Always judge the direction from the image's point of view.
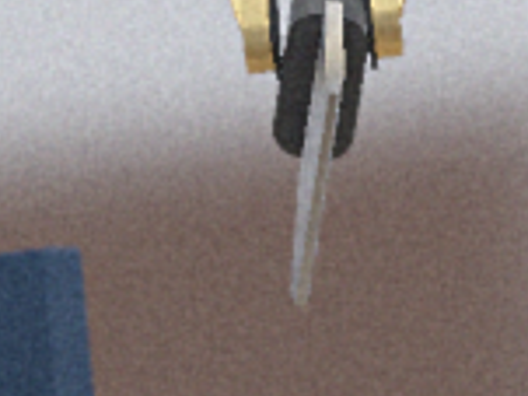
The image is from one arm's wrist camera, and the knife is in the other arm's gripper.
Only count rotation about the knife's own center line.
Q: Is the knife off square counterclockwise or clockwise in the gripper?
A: clockwise
